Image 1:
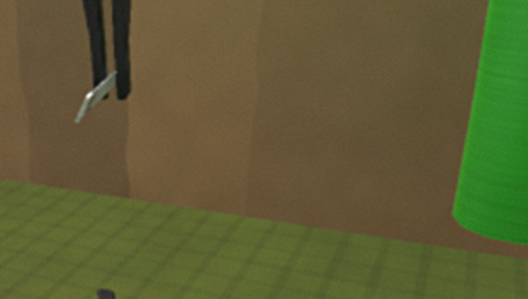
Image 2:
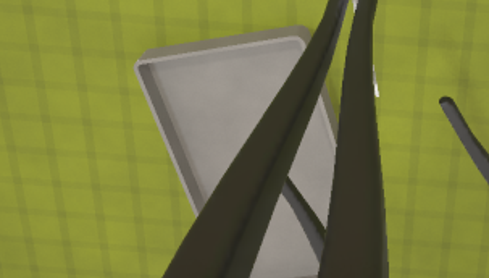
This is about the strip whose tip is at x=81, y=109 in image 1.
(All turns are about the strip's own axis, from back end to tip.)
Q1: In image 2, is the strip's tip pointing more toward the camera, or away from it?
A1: Away
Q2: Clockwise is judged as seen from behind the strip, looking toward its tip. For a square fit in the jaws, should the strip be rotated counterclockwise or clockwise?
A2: Clockwise
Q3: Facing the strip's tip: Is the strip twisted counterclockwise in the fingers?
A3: No
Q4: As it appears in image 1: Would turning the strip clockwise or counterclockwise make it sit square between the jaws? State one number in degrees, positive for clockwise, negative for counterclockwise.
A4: -28
